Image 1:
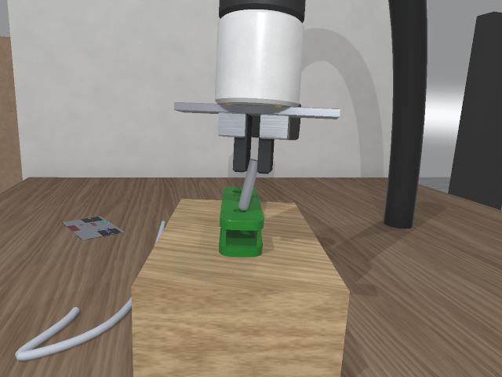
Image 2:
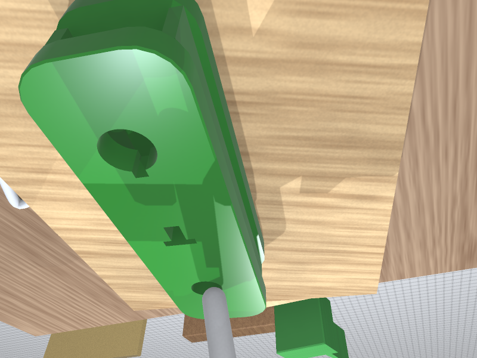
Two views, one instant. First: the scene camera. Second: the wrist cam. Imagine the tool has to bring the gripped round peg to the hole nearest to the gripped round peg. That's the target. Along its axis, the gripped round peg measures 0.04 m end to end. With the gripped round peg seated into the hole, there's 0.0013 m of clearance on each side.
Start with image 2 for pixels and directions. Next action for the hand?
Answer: Tilt the gripped round peg's tail end 11 degrees left, pivoting on its tip. Shift the gripped round peg 1.8 mm left. Then push it straight in.
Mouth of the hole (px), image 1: [239, 210]
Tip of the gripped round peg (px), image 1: [242, 210]
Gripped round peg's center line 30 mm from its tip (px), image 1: [251, 172]
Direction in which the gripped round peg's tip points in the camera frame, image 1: [-0.24, 0.94, 0.23]
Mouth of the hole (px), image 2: [206, 288]
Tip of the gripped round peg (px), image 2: [212, 288]
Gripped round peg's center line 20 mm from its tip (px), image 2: [221, 351]
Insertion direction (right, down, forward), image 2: [0.01, -0.75, 0.66]
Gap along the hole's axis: 0.3 mm
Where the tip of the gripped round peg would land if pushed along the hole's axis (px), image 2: [212, 287]
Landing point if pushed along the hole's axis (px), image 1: [242, 210]
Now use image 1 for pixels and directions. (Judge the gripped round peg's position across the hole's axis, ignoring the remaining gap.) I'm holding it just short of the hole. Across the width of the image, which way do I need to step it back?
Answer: To the left.
